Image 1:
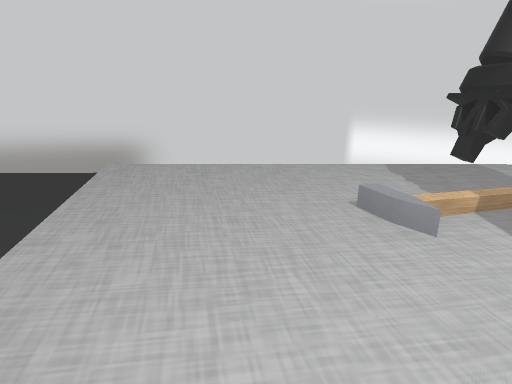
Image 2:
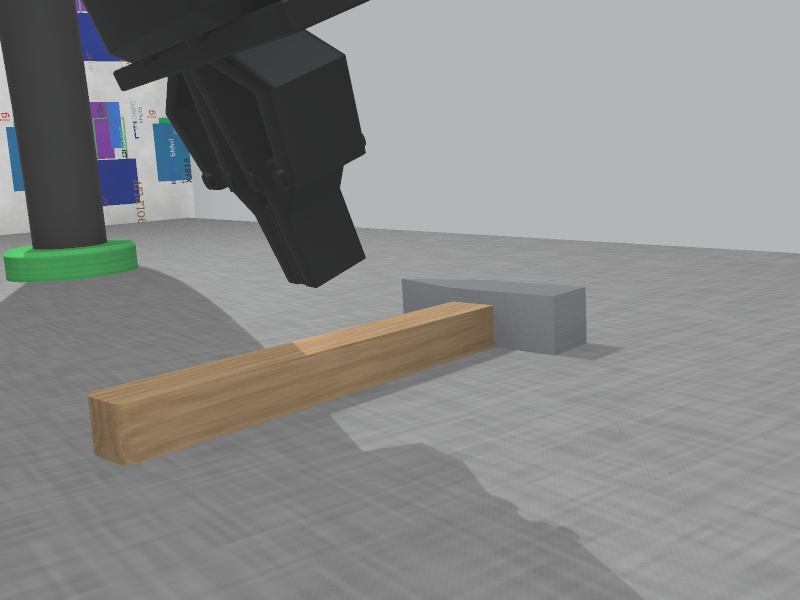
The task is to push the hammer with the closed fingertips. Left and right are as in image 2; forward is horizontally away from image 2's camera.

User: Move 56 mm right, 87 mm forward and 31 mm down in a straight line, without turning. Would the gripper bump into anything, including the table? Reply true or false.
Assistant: true
